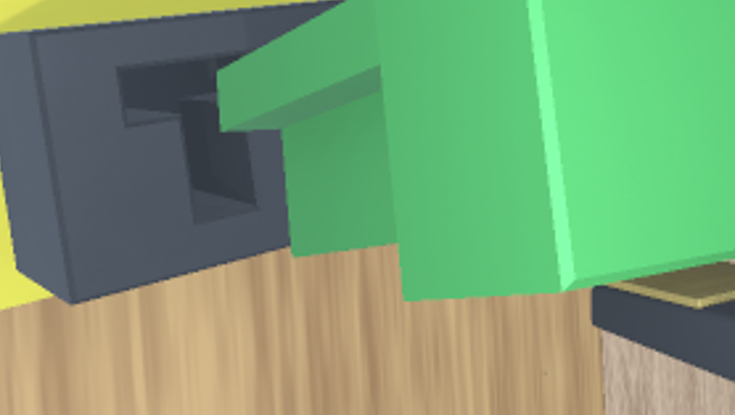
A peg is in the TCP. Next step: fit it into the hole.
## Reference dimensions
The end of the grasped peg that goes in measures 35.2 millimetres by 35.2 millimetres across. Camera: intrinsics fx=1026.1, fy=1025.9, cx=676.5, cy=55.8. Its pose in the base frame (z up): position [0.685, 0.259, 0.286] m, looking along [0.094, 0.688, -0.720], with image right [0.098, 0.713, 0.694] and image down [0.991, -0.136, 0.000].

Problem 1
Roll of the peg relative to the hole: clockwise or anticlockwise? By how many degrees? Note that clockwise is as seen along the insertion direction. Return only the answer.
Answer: Clockwise, 8°

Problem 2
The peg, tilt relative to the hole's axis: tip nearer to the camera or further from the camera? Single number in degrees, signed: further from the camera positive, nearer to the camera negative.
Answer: 4

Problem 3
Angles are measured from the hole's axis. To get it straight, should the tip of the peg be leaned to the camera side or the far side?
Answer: Lean it 4° to the camera side.

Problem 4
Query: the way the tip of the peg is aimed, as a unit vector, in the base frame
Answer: [0.20, -0.01, -0.98]

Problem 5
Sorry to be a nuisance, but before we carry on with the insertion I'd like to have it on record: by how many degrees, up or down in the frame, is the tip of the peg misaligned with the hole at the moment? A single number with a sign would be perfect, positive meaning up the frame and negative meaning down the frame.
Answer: -11°

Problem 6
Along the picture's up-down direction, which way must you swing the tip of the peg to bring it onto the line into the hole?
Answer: Upward

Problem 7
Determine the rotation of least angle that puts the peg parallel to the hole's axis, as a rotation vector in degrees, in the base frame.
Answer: [0, 12, 0]

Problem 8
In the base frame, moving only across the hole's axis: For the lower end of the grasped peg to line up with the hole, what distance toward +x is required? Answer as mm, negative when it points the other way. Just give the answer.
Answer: -2.0

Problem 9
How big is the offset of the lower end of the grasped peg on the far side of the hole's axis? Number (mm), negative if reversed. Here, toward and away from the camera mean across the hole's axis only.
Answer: 0.7

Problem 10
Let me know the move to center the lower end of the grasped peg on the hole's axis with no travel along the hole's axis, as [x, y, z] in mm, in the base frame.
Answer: [-2.0, 0.1, 0.0]

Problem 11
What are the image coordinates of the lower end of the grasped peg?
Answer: [315, 161]

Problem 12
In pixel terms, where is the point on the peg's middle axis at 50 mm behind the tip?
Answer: [446, 121]

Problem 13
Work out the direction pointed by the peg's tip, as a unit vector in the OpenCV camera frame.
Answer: [-0.67, 0.20, 0.72]

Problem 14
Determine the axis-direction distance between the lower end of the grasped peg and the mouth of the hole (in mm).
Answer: 49.8 mm

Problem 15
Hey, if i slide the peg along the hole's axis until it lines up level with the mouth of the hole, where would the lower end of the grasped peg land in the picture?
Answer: [219, 145]

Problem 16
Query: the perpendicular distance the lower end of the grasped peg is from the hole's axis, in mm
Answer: 2.0 mm
